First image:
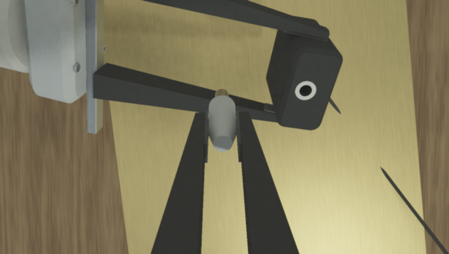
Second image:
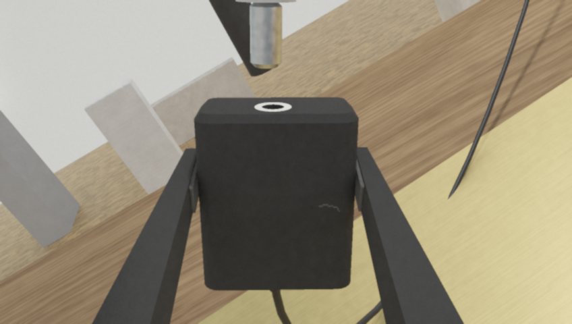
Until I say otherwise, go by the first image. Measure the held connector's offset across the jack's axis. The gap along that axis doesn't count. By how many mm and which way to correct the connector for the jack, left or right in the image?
36 mm right

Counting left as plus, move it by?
-36 mm

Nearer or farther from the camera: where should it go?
farther

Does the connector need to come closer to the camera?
No.
